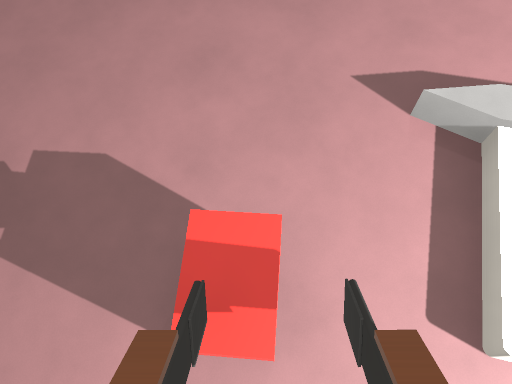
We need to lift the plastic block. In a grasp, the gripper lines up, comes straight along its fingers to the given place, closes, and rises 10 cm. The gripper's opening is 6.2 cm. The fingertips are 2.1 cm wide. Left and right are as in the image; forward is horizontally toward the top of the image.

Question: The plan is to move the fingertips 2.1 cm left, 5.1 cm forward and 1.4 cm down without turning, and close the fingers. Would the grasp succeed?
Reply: Yes.
